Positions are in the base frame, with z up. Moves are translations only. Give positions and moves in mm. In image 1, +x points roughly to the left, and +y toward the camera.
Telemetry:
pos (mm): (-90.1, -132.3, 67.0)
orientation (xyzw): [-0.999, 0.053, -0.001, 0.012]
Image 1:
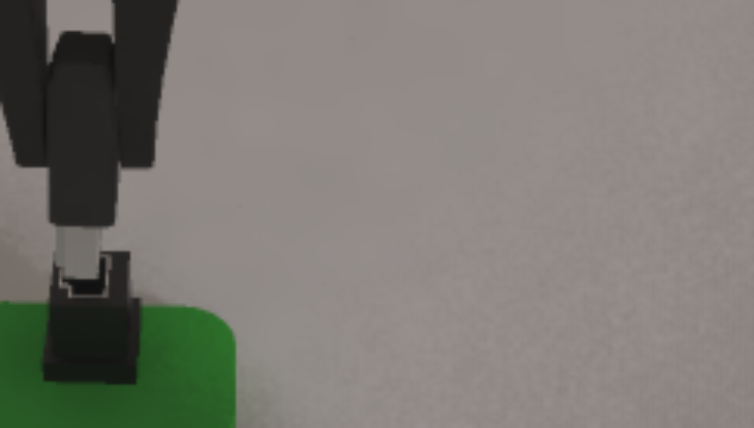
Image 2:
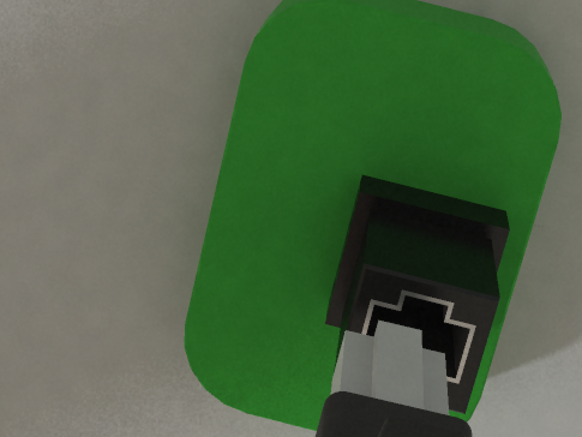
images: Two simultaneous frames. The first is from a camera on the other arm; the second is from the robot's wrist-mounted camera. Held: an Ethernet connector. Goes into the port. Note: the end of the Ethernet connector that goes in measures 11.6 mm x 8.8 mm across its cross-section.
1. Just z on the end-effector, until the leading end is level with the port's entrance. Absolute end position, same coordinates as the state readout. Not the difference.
(-90.1, -132.3, 59.5)
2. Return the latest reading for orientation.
[-0.999, 0.053, -0.001, 0.012]
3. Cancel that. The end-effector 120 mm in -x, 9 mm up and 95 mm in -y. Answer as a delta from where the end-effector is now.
(-120.0, -95.0, 9.0)
